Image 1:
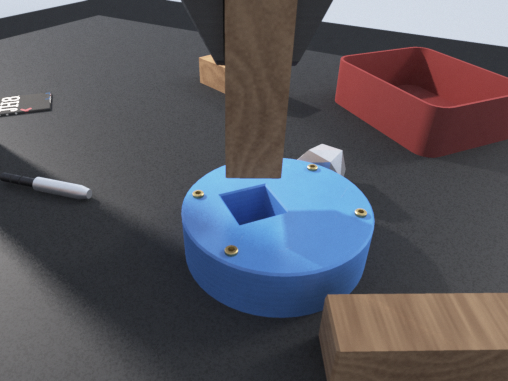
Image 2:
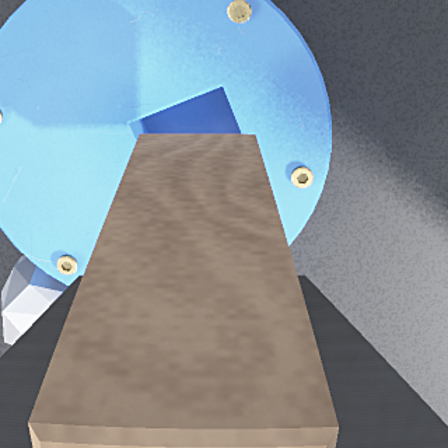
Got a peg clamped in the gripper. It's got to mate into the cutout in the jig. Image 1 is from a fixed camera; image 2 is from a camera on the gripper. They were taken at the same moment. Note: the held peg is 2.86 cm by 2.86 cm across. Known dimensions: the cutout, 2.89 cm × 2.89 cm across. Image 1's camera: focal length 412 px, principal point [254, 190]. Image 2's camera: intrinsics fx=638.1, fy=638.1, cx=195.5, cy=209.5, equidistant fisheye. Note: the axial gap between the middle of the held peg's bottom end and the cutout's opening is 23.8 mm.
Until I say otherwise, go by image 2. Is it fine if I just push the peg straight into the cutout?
No. Turn the peg 22.0° counterclockwise, as seen from its back end. Shift the peg 0.001 m left and 0.002 m toward the camera. Then slide it straight in.
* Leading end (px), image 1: [252, 164]
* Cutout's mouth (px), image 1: [253, 202]
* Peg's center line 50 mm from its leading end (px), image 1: [256, 74]
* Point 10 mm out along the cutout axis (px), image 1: [253, 188]
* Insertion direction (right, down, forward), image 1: [-0.02, 0.82, 0.57]
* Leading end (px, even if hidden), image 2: [197, 187]
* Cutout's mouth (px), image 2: [194, 150]
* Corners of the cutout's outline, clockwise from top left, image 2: [128, 124], [222, 86], [258, 177], [167, 211]
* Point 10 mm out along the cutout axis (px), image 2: [194, 161]
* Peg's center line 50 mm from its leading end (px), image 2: [193, 276]
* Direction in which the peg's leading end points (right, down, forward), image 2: [0.01, -0.36, 0.93]
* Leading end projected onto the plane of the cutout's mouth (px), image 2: [197, 158]
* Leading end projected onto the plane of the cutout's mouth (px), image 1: [251, 200]

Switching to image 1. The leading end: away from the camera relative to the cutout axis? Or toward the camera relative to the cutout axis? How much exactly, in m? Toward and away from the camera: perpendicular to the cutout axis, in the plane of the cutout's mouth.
Away, 0.002 m
